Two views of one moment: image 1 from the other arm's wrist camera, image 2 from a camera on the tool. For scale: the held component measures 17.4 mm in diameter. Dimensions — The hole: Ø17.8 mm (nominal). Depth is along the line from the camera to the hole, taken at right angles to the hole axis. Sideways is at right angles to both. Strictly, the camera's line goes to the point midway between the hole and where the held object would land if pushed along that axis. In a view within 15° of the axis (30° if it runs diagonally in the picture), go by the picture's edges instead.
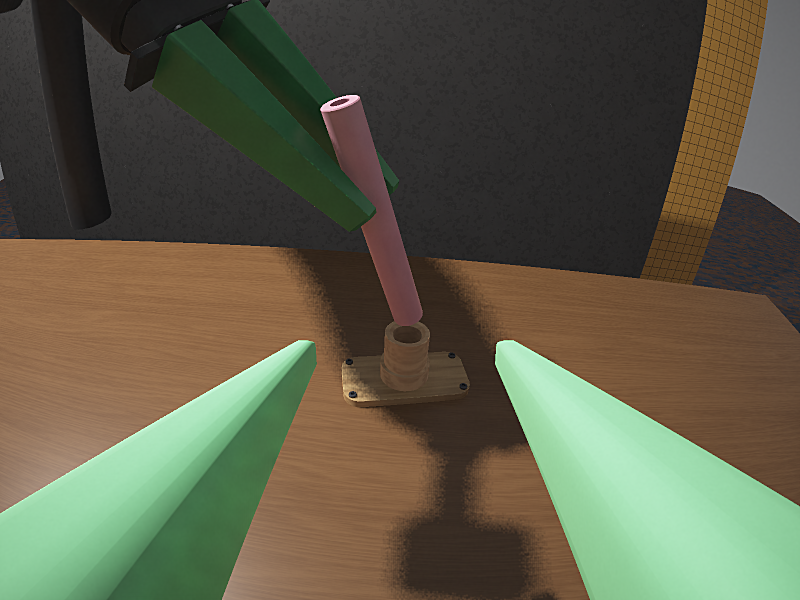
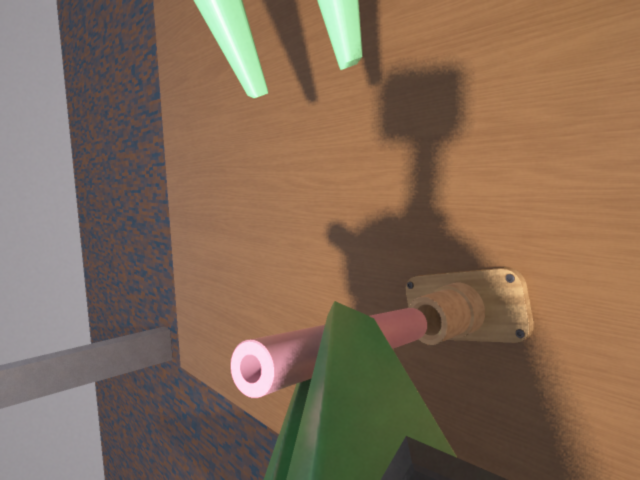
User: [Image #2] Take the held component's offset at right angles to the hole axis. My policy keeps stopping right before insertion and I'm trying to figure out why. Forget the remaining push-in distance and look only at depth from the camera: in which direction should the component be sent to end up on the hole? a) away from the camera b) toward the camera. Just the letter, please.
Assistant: a
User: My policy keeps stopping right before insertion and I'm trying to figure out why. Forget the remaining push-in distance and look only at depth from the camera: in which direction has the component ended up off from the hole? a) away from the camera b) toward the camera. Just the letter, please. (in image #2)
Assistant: b
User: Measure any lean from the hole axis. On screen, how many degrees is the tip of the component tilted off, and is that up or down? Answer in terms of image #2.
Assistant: 2°, down
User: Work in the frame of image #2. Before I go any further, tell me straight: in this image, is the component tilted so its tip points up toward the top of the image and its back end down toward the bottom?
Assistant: No
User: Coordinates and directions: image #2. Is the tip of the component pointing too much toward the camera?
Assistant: No
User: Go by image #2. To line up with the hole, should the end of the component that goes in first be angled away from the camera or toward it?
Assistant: toward
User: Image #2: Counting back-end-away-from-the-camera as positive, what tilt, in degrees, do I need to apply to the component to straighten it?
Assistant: 19 degrees
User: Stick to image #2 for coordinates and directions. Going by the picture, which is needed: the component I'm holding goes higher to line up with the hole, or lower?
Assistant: lower
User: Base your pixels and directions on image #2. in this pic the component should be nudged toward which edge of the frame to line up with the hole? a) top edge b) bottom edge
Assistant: b
